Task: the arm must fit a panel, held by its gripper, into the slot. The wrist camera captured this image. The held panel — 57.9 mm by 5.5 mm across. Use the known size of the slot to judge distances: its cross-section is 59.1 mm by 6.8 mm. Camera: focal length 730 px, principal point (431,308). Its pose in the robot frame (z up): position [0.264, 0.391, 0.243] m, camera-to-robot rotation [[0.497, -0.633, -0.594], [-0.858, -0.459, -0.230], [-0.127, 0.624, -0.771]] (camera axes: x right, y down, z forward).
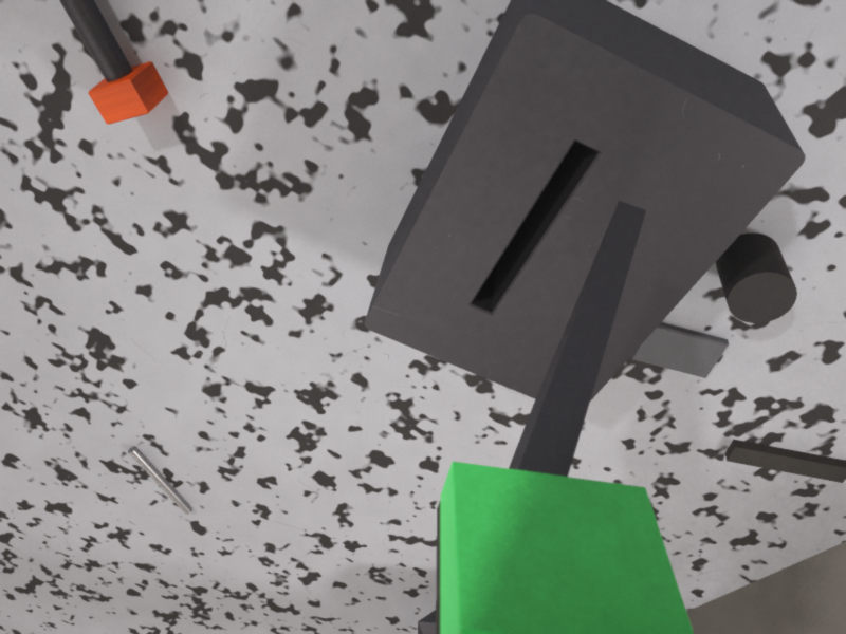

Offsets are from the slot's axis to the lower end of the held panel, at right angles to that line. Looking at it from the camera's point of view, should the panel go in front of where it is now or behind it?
behind
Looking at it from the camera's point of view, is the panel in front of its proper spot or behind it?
front
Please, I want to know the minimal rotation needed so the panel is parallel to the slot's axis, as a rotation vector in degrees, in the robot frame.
[14, 2, 0]
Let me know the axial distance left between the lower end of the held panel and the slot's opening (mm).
43.0 mm
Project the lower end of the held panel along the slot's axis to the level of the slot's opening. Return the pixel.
(578,215)
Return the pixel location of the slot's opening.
(529,235)
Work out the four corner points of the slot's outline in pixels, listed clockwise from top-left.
(575,141), (598,153), (491,313), (470,304)
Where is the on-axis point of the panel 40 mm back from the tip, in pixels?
(540,438)
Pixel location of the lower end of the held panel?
(583,318)
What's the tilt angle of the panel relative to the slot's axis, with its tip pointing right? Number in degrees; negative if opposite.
13
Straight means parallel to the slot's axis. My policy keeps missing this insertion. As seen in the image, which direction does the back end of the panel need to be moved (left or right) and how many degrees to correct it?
Right, 13 degrees
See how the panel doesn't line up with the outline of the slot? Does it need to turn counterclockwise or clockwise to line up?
clockwise
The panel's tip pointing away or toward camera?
away
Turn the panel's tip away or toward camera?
toward
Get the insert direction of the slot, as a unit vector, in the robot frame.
[0.00, 0.00, -1.00]
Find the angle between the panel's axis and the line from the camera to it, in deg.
34 degrees
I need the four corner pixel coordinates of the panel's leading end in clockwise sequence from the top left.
(619,200), (646,209), (554,413), (533,404)
